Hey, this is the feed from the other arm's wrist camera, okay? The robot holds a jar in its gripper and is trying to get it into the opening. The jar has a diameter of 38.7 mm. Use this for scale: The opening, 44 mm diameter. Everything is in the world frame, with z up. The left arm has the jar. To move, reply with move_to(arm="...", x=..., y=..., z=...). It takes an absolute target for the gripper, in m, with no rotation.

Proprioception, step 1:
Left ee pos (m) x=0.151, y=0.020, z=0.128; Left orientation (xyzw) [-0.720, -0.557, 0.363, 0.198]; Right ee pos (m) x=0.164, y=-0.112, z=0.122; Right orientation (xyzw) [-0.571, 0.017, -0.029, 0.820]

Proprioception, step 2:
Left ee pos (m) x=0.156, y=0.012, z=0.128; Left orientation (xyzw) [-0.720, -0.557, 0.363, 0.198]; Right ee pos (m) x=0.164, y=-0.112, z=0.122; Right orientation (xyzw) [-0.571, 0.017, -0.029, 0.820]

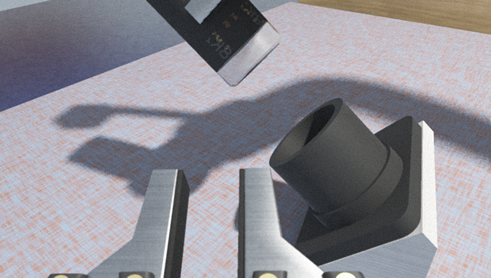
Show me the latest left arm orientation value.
[-0.720, -0.557, 0.363, 0.198]
